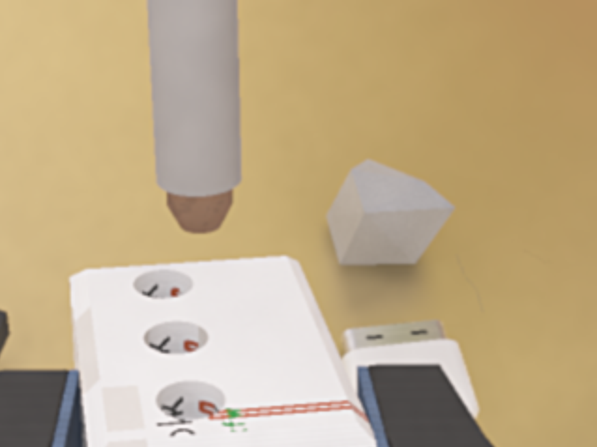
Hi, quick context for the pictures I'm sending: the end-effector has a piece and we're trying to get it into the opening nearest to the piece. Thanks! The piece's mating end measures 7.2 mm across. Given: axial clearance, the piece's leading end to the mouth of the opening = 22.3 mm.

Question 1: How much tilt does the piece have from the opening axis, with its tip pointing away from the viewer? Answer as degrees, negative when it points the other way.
-1.0
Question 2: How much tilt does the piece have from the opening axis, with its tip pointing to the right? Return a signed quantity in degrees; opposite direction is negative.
1.7
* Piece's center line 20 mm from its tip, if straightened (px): [199, 50]
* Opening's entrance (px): [190, 399]
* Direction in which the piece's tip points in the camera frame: [0.04, 0.91, 0.41]
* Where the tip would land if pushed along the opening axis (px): [201, 397]
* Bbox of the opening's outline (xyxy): [155, 380, 225, 419]
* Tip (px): [200, 225]
